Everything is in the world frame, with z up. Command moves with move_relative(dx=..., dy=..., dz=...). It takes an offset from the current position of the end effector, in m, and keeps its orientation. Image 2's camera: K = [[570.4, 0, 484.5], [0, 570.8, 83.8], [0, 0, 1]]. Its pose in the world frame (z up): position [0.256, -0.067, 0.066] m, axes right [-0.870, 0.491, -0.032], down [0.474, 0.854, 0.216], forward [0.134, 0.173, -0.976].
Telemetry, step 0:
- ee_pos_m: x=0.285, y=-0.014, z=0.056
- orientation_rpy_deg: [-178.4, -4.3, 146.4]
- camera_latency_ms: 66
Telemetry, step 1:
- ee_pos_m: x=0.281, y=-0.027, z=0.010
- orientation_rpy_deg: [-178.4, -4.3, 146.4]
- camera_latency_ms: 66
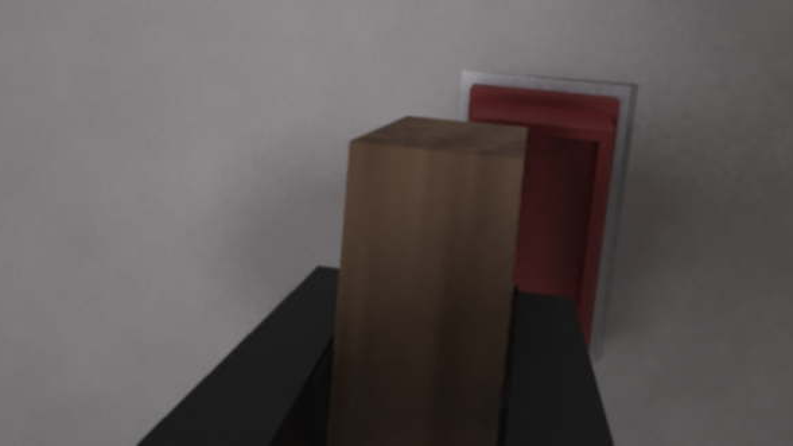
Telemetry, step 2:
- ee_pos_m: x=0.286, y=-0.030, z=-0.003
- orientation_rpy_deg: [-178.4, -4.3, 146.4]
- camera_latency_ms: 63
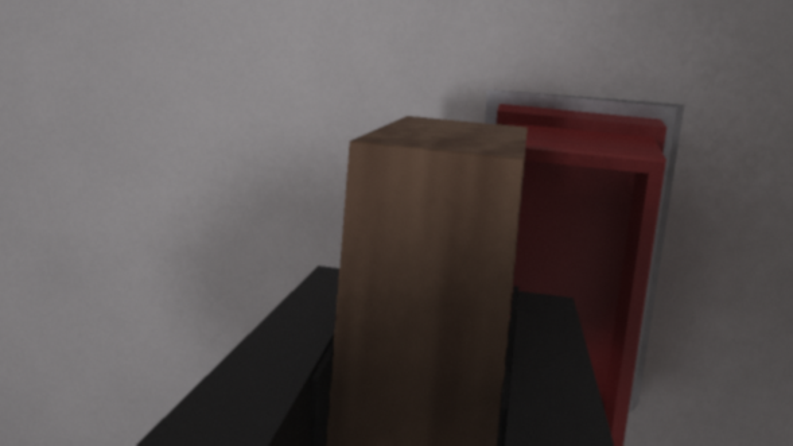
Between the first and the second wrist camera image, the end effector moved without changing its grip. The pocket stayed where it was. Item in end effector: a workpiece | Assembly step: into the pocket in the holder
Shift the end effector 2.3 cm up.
move_relative(dx=0.000, dy=0.000, dz=0.023)
